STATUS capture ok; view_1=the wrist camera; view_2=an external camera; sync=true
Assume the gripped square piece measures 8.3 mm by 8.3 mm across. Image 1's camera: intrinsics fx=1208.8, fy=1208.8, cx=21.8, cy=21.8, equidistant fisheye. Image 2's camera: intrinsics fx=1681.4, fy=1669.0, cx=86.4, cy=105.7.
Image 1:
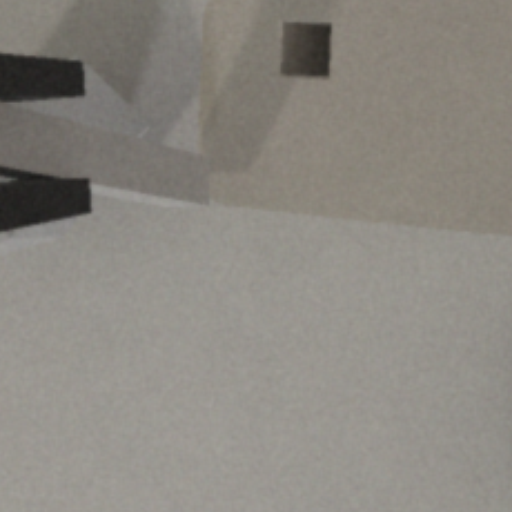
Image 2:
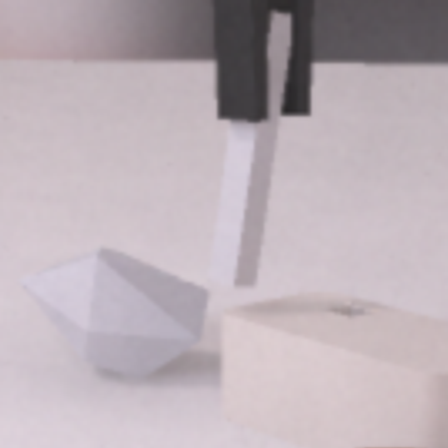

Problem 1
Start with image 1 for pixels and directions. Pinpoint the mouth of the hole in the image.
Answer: [304, 49]
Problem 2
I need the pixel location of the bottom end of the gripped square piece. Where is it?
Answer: [188, 182]
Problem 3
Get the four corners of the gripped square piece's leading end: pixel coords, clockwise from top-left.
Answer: [168, 159], [210, 157], [209, 205], [166, 206]
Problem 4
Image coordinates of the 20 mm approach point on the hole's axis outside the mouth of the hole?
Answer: [250, 46]
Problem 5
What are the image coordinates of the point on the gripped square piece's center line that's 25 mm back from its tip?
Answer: [109, 165]
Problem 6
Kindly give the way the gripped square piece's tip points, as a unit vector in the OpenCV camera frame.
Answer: [0.60, 0.21, 0.77]
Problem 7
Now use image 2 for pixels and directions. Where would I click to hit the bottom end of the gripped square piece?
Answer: [231, 284]
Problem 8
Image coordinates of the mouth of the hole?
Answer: [350, 310]
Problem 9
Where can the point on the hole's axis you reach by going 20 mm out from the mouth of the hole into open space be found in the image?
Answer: [352, 230]
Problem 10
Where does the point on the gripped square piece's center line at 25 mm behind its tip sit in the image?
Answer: [246, 184]
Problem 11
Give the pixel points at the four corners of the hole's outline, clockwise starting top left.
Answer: [324, 309], [350, 304], [377, 311], [351, 316]
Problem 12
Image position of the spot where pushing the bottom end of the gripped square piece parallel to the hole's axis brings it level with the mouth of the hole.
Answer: [231, 310]
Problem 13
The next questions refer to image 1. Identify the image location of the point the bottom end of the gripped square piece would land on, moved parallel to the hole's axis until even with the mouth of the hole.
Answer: [207, 179]
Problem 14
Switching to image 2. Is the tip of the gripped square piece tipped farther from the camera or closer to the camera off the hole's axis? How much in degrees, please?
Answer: 7 degrees closer
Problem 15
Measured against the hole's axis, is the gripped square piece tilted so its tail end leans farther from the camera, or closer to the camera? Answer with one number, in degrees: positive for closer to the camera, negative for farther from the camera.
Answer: -7
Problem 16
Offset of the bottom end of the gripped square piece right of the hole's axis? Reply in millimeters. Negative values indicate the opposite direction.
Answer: -29.1
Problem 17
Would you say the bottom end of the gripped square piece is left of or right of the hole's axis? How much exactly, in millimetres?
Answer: 29.1 mm left
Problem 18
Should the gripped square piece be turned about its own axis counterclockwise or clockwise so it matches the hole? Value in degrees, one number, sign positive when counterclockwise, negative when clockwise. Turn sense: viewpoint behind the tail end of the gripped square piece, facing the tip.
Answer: -7
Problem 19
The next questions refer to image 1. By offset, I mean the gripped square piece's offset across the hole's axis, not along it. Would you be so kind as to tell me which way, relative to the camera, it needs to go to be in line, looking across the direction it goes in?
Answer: Toward the camera
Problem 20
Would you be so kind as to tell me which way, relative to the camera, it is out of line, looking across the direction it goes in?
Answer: Away from the camera
